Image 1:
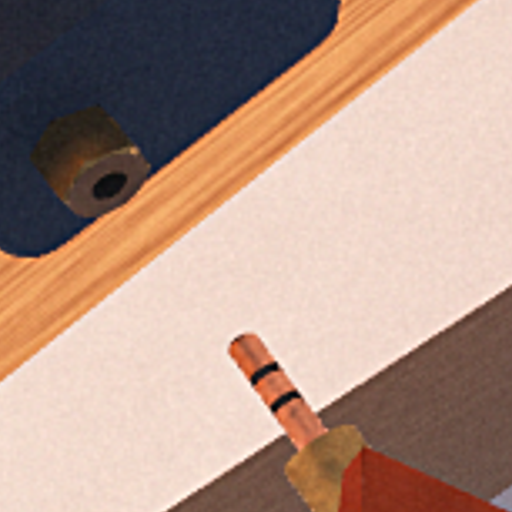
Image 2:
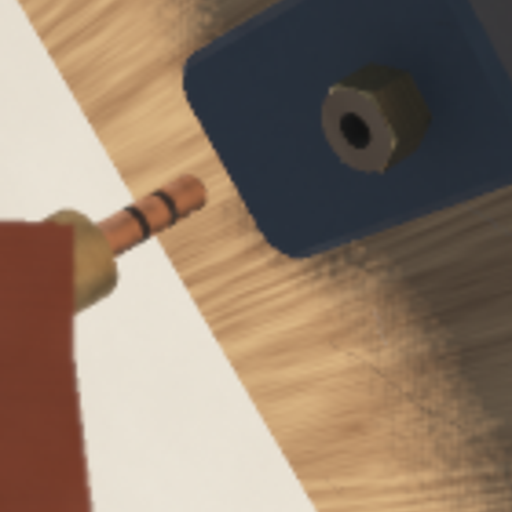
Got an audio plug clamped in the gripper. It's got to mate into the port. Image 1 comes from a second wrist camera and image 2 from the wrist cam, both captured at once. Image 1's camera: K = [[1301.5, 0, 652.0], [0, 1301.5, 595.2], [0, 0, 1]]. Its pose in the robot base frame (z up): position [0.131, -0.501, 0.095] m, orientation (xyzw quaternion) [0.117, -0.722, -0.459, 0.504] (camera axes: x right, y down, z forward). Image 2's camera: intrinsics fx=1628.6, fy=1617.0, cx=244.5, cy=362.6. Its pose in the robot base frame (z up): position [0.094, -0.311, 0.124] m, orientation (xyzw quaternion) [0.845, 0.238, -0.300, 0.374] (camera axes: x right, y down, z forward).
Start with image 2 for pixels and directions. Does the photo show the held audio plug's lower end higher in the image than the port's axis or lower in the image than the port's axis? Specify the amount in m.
0.0032 m higher
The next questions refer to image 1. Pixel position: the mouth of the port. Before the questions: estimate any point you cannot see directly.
(109, 185)
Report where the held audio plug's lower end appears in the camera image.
(240, 340)
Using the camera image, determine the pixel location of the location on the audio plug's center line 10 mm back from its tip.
(297, 418)
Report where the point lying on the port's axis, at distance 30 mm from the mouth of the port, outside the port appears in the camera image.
(288, 415)
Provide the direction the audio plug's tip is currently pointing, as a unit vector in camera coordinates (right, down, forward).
[-0.59, -0.80, 0.04]
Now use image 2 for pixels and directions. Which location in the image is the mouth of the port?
(355, 130)
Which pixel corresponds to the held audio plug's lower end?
(197, 189)
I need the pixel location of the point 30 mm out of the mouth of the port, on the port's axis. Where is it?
(133, 270)
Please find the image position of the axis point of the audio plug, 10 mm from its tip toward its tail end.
(117, 234)
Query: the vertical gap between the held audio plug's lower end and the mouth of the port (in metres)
0.0195
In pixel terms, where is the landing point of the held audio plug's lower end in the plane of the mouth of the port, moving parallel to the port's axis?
(337, 103)
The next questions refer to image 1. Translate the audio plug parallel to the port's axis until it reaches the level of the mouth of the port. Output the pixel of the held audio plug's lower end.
(126, 194)
